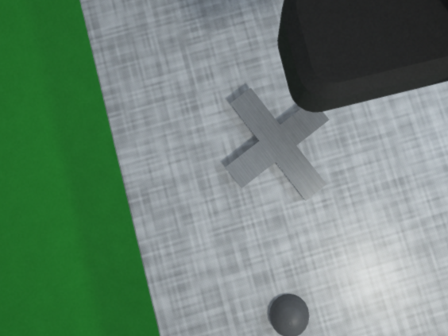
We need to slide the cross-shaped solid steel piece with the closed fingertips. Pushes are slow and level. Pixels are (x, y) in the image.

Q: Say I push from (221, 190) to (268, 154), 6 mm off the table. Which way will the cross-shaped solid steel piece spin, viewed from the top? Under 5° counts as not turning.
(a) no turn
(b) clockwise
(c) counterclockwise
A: a
